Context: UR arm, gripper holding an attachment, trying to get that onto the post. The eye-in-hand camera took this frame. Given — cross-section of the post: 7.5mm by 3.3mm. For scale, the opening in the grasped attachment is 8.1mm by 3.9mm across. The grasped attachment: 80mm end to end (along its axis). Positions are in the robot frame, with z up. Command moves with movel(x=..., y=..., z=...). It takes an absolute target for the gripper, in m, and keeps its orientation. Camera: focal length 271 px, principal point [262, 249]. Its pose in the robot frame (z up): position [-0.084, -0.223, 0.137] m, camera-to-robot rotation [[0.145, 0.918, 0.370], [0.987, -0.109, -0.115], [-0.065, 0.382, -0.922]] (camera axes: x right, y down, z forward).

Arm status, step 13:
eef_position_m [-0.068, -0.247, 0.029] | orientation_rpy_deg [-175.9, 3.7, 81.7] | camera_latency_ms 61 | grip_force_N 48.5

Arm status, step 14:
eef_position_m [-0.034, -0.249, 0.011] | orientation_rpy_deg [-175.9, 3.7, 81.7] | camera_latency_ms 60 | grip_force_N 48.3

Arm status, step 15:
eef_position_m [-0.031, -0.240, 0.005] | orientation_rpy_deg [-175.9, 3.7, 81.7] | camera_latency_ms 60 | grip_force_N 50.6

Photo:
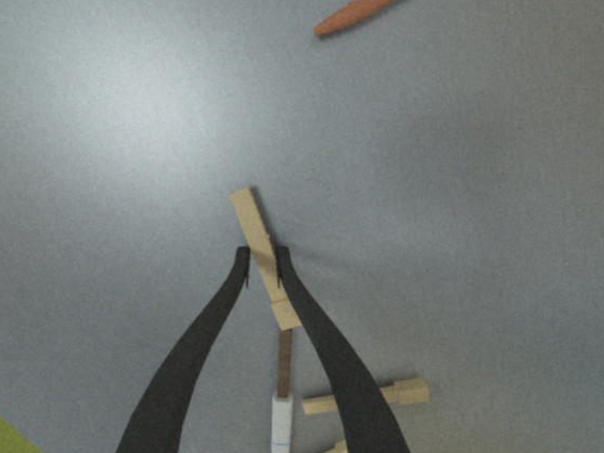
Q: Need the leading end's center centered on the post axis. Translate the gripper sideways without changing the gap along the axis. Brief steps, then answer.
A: Now at [-0.031, -0.240, 0.005]
Move by [0.000, -0.003, -0.001]
x: -0.031 + 0.000 = -0.031
y: -0.240 - 0.003 = -0.243
z: 0.005 - 0.001 = 0.004
=> movel(x=-0.031, y=-0.243, z=0.004)
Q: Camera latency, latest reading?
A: 60 ms
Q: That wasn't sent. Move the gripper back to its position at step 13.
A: movel(x=-0.068, y=-0.247, z=0.029)
